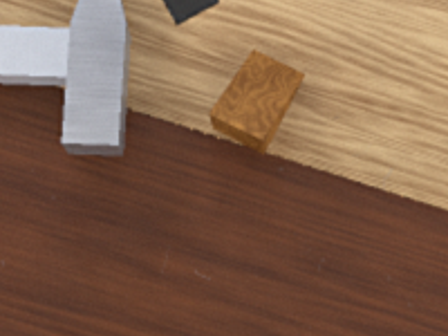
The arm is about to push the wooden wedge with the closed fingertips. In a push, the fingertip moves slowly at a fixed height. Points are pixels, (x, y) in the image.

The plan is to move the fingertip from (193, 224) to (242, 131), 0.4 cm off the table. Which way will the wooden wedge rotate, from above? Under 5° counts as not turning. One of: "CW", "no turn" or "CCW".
no turn
